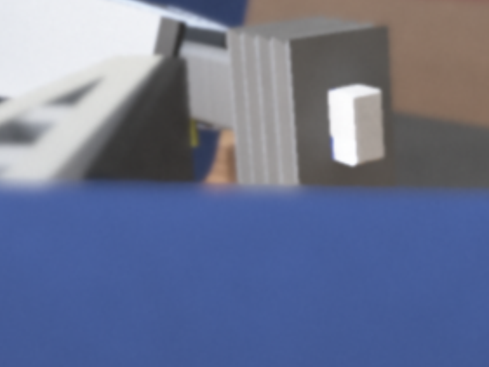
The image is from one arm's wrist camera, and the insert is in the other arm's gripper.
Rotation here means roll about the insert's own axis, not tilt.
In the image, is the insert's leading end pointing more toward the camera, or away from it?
Toward
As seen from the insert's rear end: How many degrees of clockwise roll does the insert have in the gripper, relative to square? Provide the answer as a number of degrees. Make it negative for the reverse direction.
19
